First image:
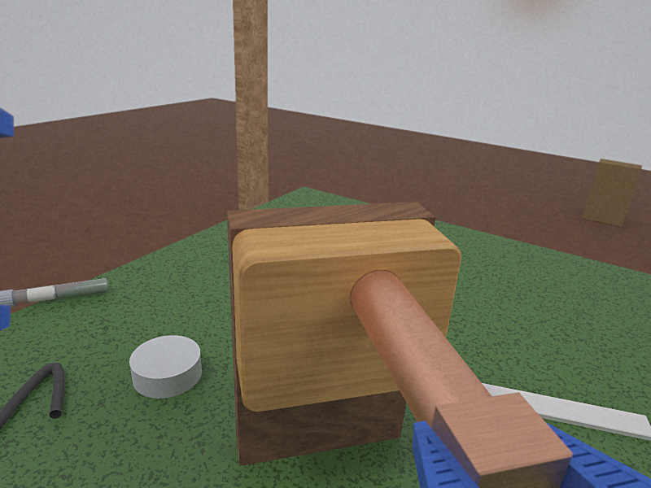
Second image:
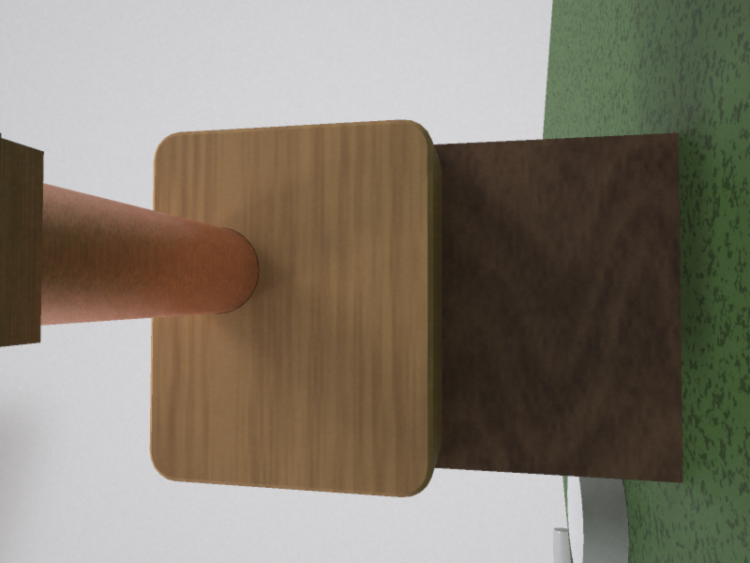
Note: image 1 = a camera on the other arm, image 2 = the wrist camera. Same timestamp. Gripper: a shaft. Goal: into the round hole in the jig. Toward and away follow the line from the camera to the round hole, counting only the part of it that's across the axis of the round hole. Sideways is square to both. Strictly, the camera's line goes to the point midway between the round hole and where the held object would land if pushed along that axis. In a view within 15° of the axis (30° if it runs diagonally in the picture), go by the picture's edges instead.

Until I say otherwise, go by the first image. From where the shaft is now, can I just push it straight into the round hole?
Yes. It's lined up and straight, so slide it straight in.
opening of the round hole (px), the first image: [376, 293]
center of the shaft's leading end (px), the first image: [376, 294]
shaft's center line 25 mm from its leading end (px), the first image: [399, 328]
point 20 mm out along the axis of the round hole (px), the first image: [394, 320]
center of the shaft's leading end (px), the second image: [218, 270]
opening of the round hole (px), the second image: [218, 270]
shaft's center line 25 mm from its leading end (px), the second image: [167, 266]
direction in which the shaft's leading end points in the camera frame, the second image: [0.20, 0.03, 0.98]
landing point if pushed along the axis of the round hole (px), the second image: [218, 270]
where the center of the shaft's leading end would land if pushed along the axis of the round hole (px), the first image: [376, 294]
